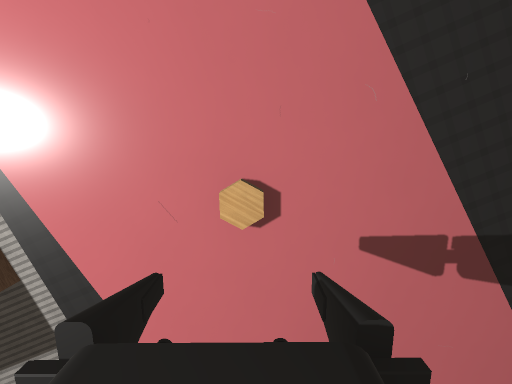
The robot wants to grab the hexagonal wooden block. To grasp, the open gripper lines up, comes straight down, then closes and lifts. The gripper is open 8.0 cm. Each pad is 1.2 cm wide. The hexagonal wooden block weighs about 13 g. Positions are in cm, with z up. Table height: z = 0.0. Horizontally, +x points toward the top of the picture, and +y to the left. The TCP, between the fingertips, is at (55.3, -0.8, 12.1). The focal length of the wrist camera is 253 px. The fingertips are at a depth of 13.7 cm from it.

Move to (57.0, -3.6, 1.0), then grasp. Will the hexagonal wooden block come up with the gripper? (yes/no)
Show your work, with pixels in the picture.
Open fingertips: (232, 205) and (315, 205)
Their height above the table: 1.0 cm
Way in: a finger hits the hexagonal wooden block at (231, 212).
Answer: no
